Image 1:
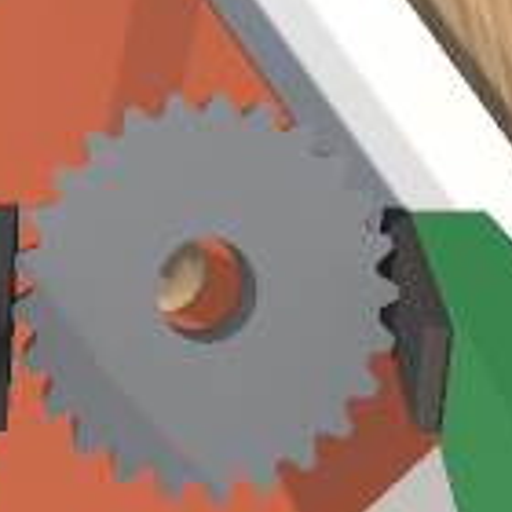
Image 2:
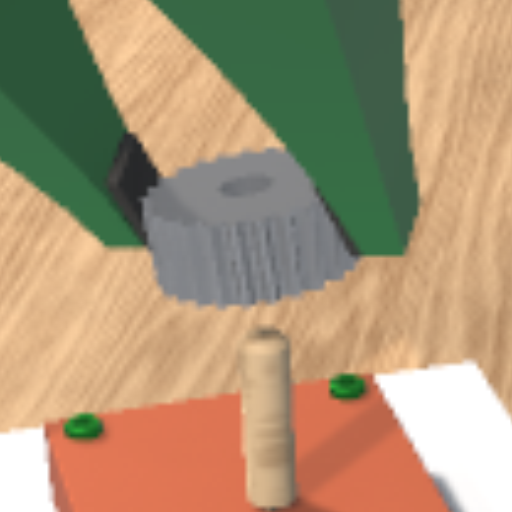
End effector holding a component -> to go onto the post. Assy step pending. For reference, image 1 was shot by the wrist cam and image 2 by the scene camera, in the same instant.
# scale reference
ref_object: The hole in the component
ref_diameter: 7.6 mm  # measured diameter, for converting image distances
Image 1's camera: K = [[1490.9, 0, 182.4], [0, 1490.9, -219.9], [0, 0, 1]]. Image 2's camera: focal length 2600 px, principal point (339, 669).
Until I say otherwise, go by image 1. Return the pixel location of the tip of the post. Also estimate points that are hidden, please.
(166, 269)
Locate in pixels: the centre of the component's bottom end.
(193, 280)
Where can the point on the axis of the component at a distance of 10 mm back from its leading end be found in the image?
(205, 288)
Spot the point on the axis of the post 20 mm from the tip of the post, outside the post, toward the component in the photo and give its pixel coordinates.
(218, 289)
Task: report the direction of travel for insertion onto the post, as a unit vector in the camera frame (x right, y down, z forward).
[-0.21, 0.23, 0.95]
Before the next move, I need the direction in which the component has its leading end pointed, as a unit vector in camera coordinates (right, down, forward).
[-0.08, 0.26, 0.96]
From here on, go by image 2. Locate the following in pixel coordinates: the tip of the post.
(263, 334)
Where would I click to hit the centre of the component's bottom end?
(260, 265)
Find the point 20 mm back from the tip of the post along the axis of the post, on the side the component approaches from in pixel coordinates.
(256, 204)
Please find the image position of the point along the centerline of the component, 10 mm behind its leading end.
(248, 197)
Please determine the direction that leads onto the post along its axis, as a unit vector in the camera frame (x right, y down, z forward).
[0.03, 0.82, 0.57]
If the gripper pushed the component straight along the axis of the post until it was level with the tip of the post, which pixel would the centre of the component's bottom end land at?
(264, 334)
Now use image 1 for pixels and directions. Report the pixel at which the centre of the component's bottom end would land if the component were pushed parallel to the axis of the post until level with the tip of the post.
(167, 270)
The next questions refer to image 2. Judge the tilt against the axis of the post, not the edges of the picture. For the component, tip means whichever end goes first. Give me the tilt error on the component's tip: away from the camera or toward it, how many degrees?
Toward the camera, 4°
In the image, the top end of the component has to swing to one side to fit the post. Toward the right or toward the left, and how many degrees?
Toward the right, 6°
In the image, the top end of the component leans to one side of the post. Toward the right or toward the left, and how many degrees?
Toward the left, 6°
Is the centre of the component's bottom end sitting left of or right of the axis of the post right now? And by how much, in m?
right, 0.0001 m
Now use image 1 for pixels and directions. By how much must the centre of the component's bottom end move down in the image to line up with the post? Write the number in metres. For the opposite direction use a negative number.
0.0000
